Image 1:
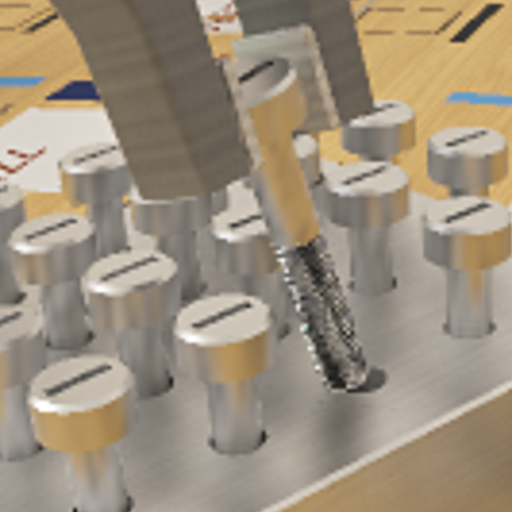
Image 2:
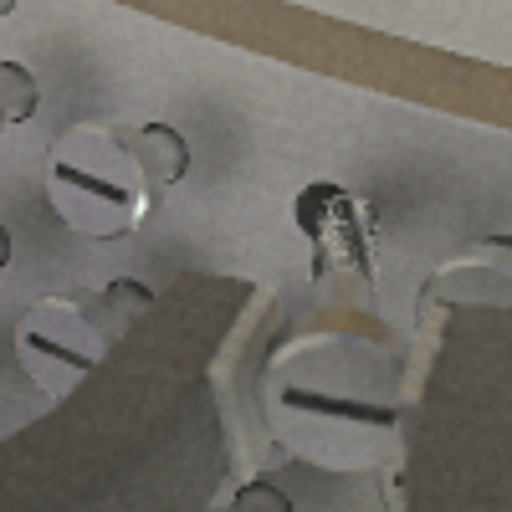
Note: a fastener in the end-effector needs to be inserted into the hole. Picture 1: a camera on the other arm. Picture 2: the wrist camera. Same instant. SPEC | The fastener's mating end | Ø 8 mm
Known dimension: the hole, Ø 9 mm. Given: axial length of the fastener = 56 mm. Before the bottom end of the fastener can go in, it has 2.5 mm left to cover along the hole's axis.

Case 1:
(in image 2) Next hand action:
Swing the fastener's tail end 14.1° left and 3.6° up in the image, pivoting on its tip. Shift the fastener 3.9 mm left. Then slide it straight in.

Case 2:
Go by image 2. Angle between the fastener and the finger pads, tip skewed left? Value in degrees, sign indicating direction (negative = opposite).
14.1
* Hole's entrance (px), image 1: (360, 379)
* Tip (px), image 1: (345, 376)
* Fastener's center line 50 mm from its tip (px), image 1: (254, 113)
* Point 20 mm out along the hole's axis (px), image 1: (352, 269)
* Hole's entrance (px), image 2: (325, 212)
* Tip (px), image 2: (348, 219)
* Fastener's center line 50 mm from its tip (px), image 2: (340, 381)
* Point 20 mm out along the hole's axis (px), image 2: (279, 251)
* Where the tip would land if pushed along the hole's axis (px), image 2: (353, 215)
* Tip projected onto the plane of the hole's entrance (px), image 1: (346, 390)
